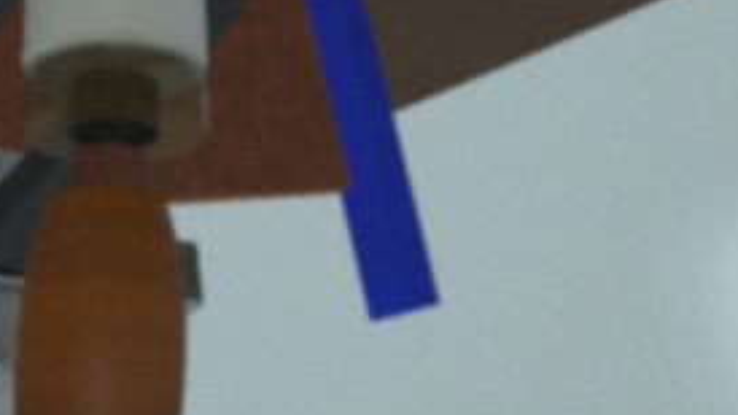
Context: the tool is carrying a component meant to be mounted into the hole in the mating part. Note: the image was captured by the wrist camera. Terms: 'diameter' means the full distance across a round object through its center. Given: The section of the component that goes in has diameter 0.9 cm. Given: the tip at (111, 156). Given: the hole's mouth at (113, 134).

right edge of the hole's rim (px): (159, 135)
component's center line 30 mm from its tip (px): (97, 413)
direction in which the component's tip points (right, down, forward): [0.04, -0.90, 0.42]

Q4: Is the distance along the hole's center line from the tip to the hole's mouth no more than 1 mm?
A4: yes
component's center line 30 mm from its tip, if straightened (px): (109, 414)
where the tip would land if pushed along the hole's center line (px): (111, 152)
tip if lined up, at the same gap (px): (113, 139)

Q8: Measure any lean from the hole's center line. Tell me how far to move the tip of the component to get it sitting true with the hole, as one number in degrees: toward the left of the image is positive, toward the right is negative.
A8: 2°

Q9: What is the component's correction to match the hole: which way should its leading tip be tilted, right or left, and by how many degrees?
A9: Left, 2 degrees

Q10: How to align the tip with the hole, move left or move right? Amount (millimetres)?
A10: right, 0.2 mm

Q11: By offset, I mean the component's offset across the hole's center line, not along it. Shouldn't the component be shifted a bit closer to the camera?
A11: Yes
